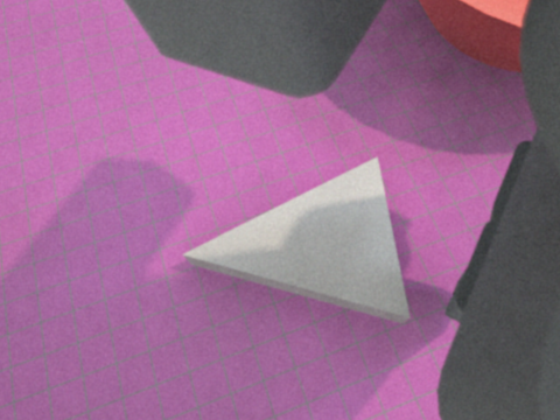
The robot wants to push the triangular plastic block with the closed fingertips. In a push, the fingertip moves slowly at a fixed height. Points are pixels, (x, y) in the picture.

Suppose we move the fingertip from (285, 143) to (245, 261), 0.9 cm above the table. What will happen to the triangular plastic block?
It slides, and turns counterclockwise by about 25° (seen from above).
